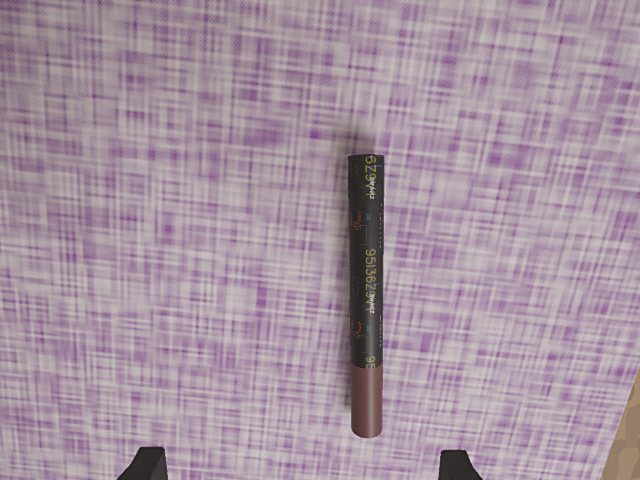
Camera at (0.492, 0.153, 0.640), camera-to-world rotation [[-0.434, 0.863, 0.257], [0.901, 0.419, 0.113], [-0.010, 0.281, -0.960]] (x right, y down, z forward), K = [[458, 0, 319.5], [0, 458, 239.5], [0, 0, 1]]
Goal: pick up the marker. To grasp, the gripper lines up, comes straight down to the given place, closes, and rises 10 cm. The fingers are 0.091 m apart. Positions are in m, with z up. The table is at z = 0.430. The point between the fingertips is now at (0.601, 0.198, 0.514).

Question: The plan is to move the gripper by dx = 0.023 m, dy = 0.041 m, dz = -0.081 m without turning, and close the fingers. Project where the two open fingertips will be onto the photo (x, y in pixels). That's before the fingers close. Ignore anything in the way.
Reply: (275, 413) and (447, 414)

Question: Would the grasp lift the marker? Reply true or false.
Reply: true

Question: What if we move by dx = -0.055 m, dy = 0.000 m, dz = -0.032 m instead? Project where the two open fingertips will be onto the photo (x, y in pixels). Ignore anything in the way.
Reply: (247, 295) and (491, 297)
